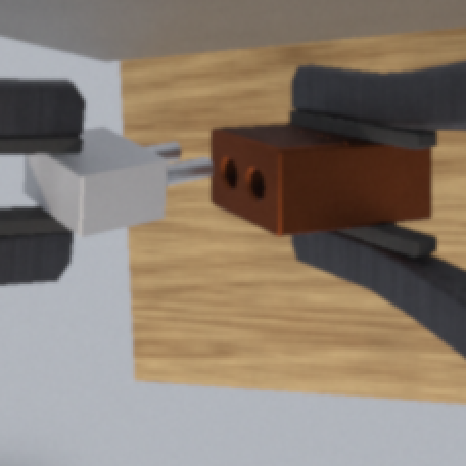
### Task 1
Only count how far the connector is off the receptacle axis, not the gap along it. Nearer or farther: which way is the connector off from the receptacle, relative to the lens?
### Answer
Farther
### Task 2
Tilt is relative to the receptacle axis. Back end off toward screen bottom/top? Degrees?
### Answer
Toward screen bottom, 5°
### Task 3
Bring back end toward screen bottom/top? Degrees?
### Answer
Toward screen top, 5°
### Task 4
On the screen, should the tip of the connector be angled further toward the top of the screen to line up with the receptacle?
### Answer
No
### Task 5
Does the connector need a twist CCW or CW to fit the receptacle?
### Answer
It needs a 9° twist CCW.
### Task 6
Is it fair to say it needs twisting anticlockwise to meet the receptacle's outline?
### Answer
Yes
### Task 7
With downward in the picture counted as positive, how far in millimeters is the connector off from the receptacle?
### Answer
-3.8 mm
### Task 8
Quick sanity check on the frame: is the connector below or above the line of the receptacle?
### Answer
Above
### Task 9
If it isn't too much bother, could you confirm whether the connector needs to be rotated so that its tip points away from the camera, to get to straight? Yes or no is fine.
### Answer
No
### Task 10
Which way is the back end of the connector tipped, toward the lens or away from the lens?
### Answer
Toward the lens
